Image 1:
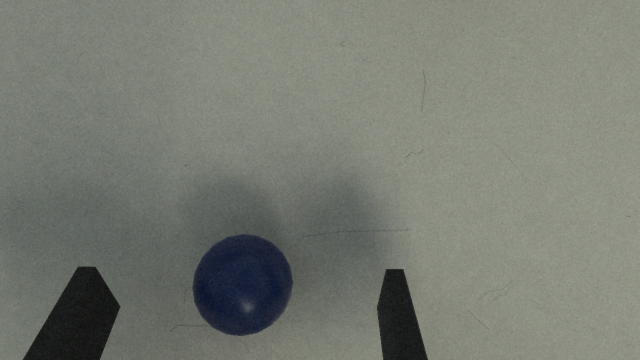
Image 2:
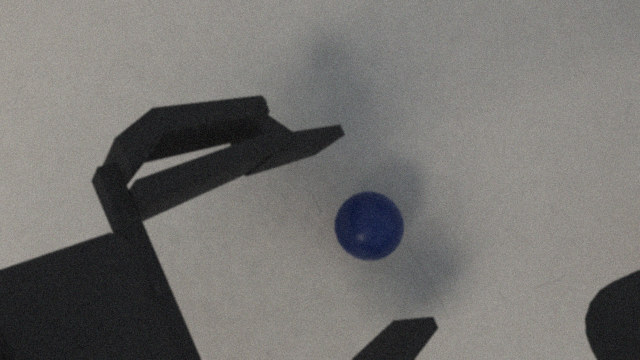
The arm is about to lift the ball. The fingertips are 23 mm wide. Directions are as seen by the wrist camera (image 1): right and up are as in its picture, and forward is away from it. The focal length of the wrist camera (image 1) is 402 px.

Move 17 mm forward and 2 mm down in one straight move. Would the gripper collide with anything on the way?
Yes.

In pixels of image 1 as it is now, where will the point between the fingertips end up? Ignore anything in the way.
[253, 281]
